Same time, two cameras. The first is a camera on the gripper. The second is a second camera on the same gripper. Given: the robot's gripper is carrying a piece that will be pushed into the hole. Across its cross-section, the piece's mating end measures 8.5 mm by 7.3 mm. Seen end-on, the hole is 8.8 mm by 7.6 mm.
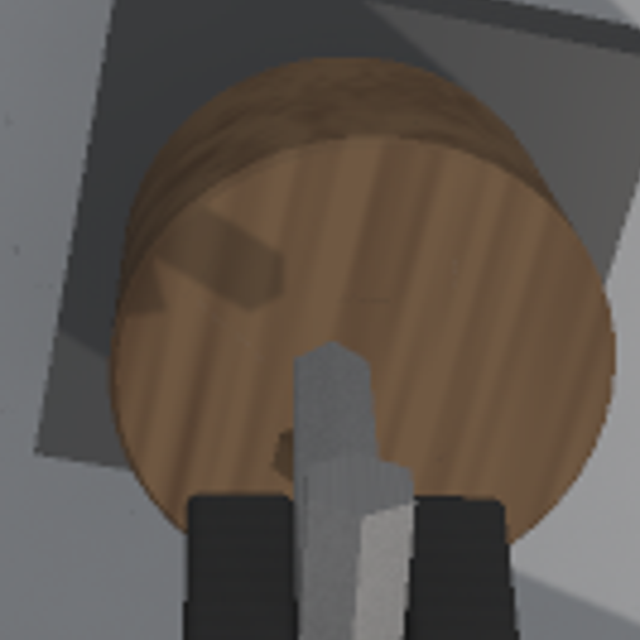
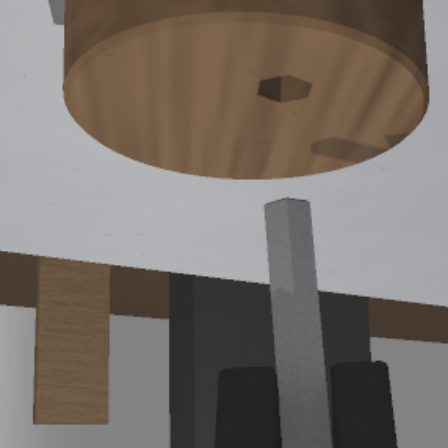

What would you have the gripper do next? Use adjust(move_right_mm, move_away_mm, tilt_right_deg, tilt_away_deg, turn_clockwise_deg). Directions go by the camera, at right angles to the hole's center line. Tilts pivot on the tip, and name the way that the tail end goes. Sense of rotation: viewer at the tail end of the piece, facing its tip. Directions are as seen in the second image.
adjust(0.2, -15.9, -3, 2, 10)
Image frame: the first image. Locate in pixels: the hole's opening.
(309, 455)
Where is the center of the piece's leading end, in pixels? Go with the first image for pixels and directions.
(330, 376)
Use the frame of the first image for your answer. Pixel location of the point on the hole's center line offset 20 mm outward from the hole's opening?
(321, 552)
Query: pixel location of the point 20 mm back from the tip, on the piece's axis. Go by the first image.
(335, 481)
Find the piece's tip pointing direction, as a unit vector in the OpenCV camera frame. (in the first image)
[0.04, -0.45, 0.89]
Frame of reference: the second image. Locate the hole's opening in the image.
(284, 89)
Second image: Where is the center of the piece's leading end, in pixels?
(287, 205)
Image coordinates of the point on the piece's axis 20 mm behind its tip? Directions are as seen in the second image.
(297, 325)
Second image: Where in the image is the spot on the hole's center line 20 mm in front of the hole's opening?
(289, 219)
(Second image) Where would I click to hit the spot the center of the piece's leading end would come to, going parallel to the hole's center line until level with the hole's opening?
(284, 134)
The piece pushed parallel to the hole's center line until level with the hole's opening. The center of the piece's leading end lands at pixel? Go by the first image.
(322, 325)
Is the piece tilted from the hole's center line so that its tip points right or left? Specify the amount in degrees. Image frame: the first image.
right, 3°
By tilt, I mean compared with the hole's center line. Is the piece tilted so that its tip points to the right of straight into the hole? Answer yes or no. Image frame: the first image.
yes
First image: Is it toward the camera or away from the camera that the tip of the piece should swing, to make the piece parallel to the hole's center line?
away
